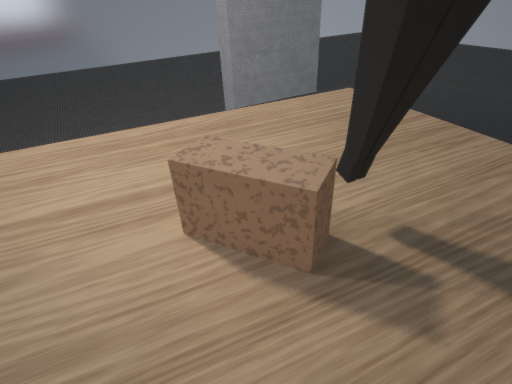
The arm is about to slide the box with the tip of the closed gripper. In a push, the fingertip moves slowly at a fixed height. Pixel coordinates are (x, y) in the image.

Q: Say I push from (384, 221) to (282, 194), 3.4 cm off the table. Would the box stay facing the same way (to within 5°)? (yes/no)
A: yes
